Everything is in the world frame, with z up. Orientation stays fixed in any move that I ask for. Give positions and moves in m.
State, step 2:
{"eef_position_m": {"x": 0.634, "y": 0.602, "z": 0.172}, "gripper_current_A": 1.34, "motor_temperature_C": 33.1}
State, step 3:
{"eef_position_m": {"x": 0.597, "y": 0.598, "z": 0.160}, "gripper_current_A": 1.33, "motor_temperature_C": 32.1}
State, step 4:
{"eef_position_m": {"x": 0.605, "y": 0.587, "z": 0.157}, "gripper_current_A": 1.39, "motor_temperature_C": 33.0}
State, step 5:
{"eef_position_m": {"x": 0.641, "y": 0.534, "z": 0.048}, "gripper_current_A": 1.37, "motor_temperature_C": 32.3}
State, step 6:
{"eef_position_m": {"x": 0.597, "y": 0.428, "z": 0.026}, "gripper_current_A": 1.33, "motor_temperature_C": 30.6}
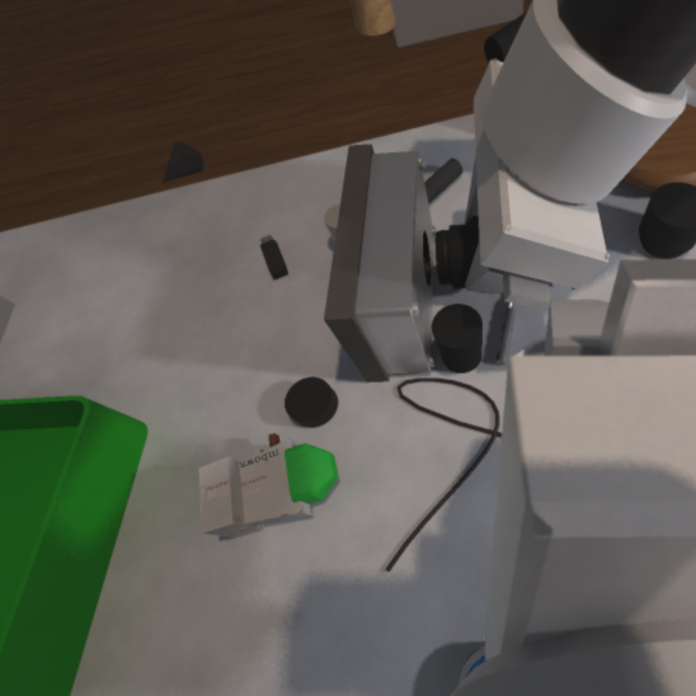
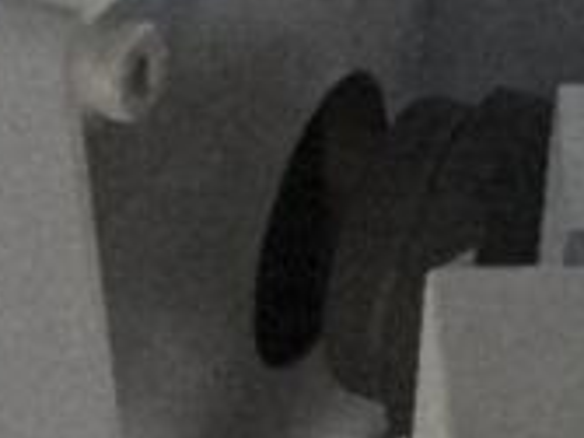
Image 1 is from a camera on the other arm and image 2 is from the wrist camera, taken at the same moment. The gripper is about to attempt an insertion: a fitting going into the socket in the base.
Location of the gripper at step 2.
{"x": 0.634, "y": 0.602, "z": 0.172}
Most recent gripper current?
1.33 A
